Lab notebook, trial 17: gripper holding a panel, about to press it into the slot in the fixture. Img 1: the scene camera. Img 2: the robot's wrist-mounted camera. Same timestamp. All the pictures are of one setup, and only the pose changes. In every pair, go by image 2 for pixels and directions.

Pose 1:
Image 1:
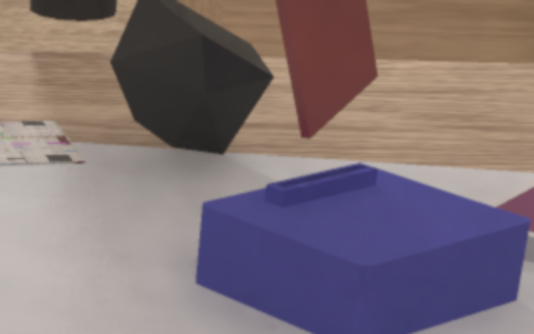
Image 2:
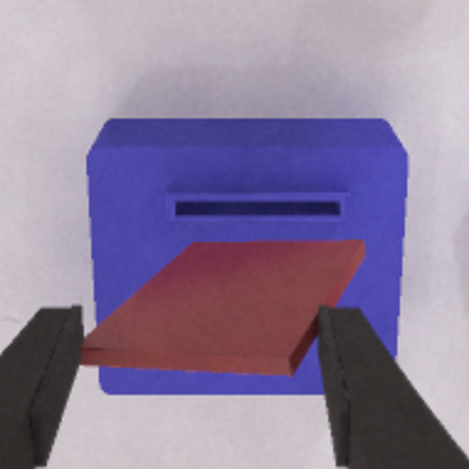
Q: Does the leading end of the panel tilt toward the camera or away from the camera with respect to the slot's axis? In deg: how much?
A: Away, 4°

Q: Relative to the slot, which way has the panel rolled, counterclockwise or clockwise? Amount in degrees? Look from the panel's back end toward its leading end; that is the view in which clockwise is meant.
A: Counterclockwise, 9°

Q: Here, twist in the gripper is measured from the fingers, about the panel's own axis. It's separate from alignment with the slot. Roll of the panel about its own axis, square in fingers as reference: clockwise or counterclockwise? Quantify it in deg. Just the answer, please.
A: Counterclockwise, 9°
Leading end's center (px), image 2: (276, 248)
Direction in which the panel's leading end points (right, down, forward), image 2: [0.35, -0.26, 0.90]

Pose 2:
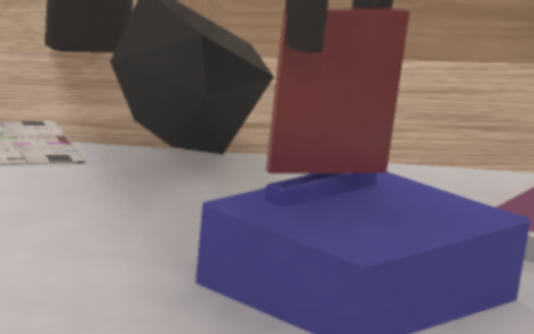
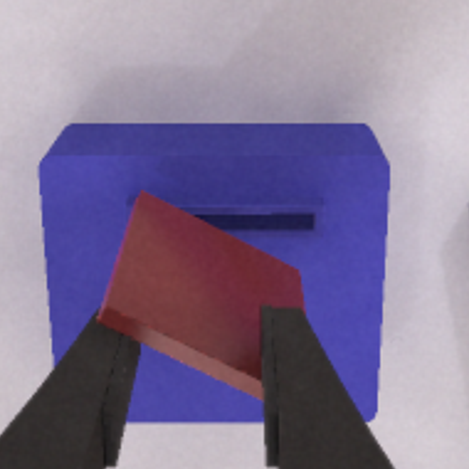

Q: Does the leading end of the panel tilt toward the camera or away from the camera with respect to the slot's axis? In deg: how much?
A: Toward, 1°

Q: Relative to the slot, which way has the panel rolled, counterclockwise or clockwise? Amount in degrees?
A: Clockwise, 29°

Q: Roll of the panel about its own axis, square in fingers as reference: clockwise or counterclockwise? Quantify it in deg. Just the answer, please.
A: Clockwise, 29°
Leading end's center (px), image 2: (218, 236)
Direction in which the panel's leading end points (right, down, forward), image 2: [0.00, -0.31, 0.95]

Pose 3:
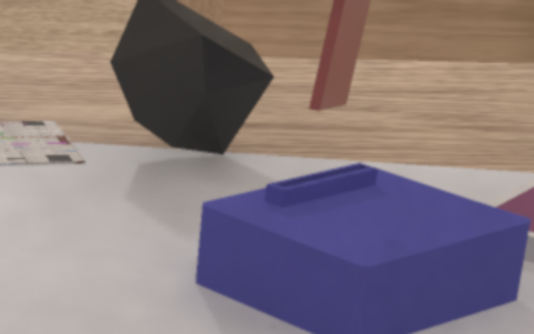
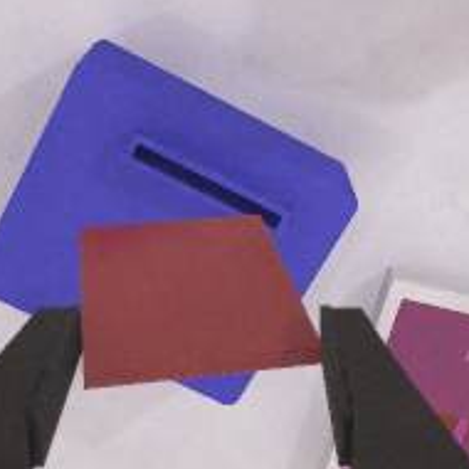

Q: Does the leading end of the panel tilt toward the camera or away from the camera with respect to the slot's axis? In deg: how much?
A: Toward, 3°

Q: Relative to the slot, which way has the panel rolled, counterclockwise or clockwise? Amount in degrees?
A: Counterclockwise, 28°

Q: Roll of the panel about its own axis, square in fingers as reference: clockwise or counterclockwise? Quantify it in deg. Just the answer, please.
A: 0°
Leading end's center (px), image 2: (171, 227)
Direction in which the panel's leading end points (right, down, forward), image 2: [-0.19, -0.36, 0.91]

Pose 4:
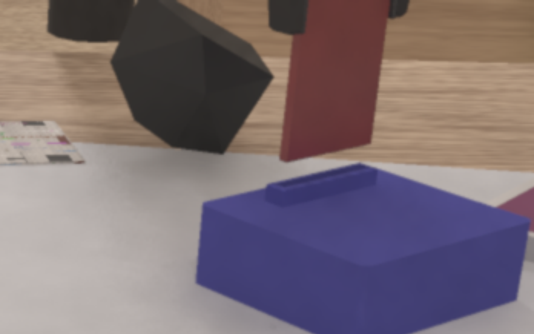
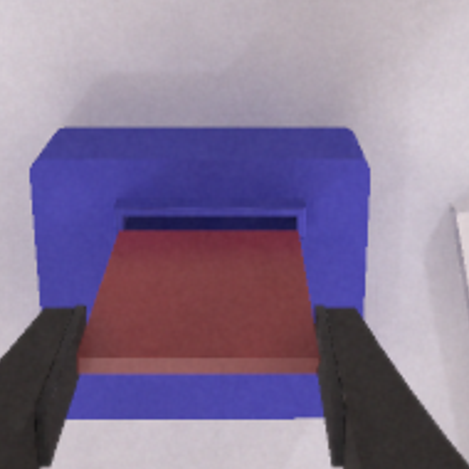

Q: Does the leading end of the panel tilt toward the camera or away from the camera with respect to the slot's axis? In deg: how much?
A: 0°

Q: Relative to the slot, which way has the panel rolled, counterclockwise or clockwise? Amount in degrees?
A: 0°

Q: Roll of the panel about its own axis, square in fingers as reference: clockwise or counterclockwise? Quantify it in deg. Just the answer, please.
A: 0°
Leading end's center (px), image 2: (208, 237)
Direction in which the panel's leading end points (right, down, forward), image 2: [0.00, -0.31, 0.95]

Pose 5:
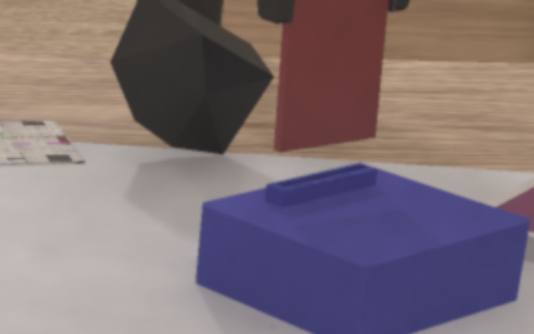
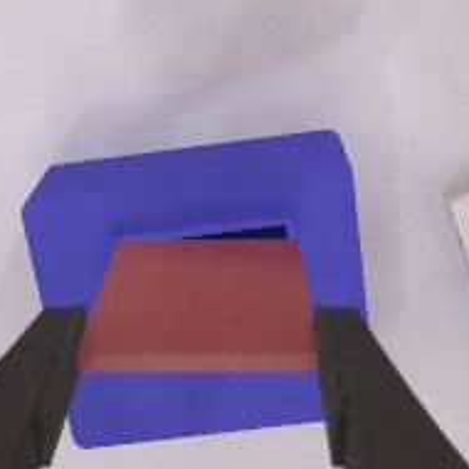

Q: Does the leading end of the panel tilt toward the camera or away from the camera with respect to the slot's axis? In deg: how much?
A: Away, 3°

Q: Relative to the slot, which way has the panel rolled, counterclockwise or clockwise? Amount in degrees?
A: Clockwise, 8°

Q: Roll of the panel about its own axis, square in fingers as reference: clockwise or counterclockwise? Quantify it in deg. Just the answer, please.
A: 0°
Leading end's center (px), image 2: (209, 246)
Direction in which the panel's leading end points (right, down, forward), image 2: [0.00, -0.26, 0.97]
